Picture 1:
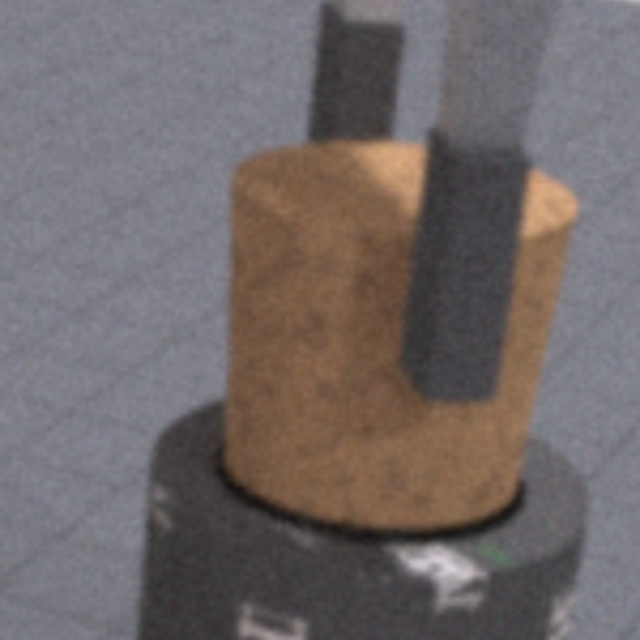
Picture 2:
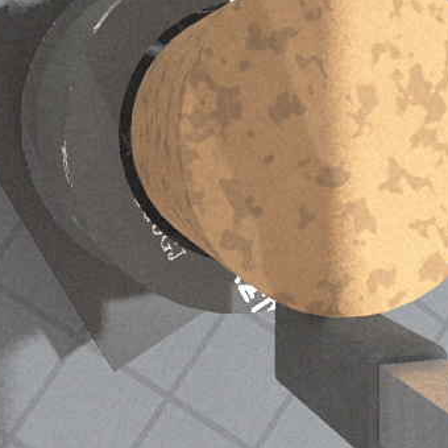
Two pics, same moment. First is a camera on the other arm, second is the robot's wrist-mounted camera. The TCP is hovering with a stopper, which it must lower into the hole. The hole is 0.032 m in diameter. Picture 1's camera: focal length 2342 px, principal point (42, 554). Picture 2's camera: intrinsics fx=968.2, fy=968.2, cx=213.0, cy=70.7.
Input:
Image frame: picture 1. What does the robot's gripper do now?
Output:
Swing the stopper's rear end 2 degrees to the near side, pivoting on its leading end. Then guide it straight in.
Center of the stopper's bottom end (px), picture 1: (369, 466)
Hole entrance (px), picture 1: (368, 474)
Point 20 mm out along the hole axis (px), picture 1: (392, 290)
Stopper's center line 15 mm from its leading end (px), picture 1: (386, 327)
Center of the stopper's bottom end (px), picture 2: (249, 131)
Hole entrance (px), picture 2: (247, 131)
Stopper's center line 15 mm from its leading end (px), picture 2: (295, 133)
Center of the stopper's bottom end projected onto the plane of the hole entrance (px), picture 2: (247, 131)
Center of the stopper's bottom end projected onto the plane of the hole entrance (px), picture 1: (368, 473)
